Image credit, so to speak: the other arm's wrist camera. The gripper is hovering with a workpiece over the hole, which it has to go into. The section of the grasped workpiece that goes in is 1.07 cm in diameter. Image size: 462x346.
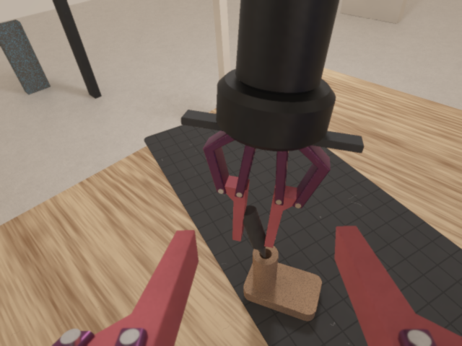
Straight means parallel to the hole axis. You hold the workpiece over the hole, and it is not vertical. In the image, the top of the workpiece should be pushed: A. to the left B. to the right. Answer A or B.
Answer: B
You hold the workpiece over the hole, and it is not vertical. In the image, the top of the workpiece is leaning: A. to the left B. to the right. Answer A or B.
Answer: A
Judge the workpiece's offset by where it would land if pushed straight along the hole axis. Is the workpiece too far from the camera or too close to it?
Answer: Too close to the camera, by 4 mm.
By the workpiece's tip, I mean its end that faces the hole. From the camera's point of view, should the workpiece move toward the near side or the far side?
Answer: Toward the far side.
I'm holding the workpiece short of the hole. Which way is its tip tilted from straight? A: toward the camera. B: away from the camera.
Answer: A
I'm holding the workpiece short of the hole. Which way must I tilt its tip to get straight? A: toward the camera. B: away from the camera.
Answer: B
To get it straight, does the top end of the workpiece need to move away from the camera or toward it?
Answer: Toward
